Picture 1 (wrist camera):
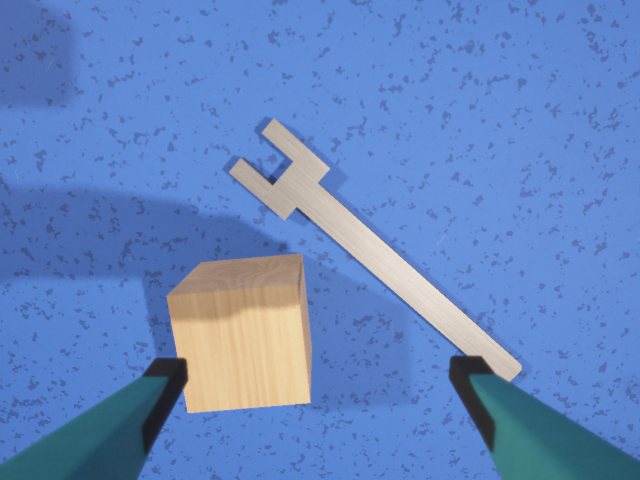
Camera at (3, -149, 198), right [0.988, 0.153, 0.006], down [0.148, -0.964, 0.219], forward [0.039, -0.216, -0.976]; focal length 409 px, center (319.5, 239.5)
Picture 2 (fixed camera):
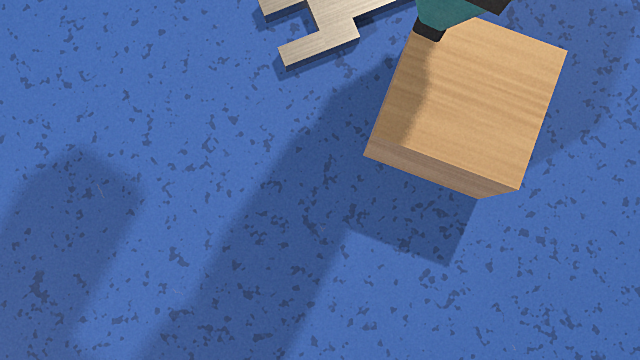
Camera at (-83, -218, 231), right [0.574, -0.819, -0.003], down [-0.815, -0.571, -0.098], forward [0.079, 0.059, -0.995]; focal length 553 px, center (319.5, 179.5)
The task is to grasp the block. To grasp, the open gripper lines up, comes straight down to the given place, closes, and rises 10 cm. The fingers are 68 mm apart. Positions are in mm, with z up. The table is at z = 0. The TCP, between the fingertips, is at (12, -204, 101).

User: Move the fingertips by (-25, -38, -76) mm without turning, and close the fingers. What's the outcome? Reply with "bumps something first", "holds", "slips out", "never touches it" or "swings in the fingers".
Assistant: holds

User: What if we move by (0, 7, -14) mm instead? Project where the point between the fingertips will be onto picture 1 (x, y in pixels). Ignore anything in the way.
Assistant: (321, 322)

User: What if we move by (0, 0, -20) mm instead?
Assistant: (318, 334)
